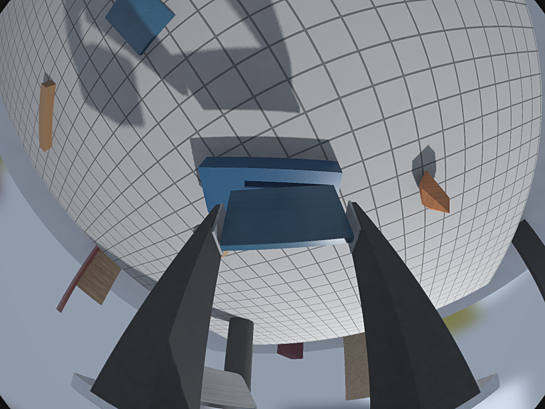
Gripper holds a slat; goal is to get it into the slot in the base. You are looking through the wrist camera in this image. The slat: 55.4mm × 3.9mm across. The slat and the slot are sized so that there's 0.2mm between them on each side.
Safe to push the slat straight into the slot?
No. Swing the slat's tail end 7 degrees left and 3 degrees toward the camera, pivoting on its leading end. Roll it 3 degrees clockwise, as seen from its tail end. Move the slat 1.9 mm right and 10.9 mm away from the camera. Then push it straight in.
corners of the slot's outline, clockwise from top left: [243, 181], [329, 185], [328, 191], [244, 186]
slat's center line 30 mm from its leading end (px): [286, 232]
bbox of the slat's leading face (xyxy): [230, 184, 333, 196]
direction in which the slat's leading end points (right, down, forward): [-0.02, -0.65, 0.76]
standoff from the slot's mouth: 21.9 mm
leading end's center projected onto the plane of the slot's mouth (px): [284, 170]
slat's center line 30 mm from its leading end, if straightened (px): [278, 229]
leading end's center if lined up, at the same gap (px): [284, 206]
